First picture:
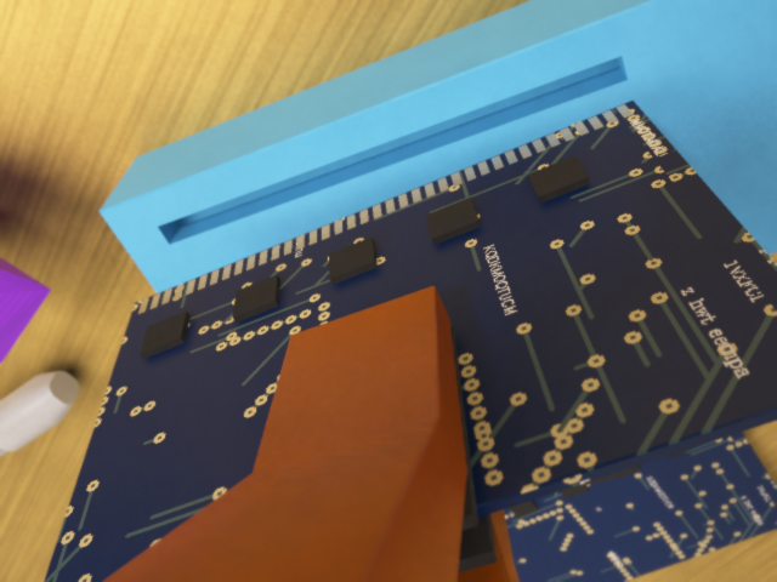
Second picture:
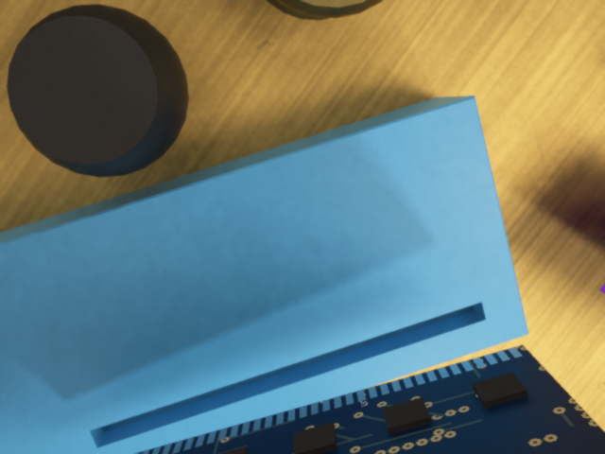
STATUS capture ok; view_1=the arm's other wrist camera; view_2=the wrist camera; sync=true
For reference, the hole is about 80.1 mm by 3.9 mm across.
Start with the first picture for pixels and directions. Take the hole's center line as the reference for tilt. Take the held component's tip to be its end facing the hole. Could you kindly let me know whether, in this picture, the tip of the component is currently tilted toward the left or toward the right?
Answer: The tip is tilted toward the left.
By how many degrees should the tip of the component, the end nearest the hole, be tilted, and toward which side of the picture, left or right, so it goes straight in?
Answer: 7° to the right
